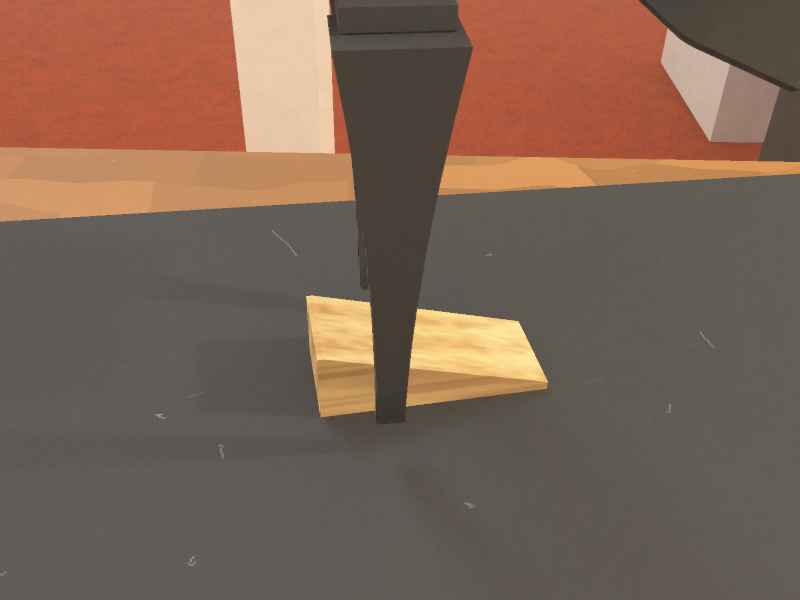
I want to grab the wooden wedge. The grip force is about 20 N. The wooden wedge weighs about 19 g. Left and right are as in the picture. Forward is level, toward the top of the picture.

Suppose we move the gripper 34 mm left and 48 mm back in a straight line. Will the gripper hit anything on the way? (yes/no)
yes
